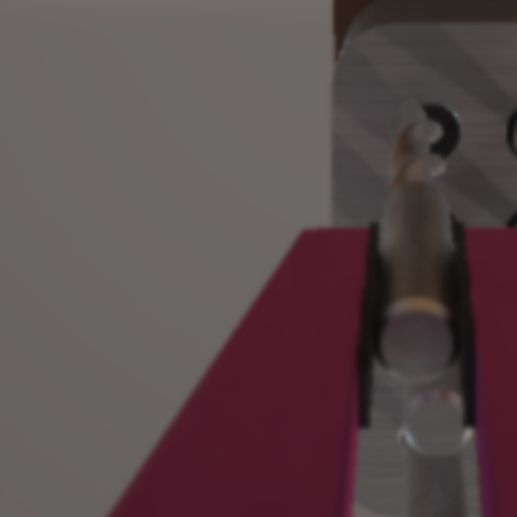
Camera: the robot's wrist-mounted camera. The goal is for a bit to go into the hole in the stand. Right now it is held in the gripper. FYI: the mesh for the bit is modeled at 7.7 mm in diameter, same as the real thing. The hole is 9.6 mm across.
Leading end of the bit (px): (416, 121)
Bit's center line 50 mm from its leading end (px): (416, 220)
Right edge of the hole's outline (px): (460, 133)
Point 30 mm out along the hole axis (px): (433, 186)
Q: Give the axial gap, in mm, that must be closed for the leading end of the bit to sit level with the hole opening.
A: Unclear from nearly end-on: probably 0 to 13 mm. A look from the side would help.
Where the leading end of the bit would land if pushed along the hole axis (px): (416, 116)
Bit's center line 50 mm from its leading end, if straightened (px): (416, 220)
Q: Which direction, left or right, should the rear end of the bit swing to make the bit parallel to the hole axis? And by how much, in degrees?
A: 0.0 degrees
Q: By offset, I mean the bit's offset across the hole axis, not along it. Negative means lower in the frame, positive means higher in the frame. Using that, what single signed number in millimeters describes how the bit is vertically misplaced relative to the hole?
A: +2.8 mm
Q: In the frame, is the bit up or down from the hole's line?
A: It's up from the line in the frame.
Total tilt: 0.0 degrees
